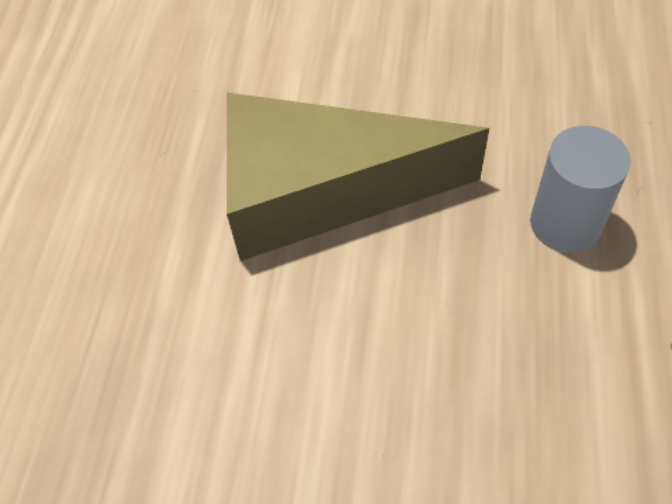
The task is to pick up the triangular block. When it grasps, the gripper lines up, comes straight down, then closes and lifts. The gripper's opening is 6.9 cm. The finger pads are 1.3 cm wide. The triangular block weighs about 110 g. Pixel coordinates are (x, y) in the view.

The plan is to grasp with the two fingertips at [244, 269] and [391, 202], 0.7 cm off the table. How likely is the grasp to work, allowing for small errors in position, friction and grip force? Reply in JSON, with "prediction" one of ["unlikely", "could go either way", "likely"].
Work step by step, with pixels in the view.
Way in: a finger hits the triangular block at [393, 159].
Answer: {"prediction": "unlikely"}
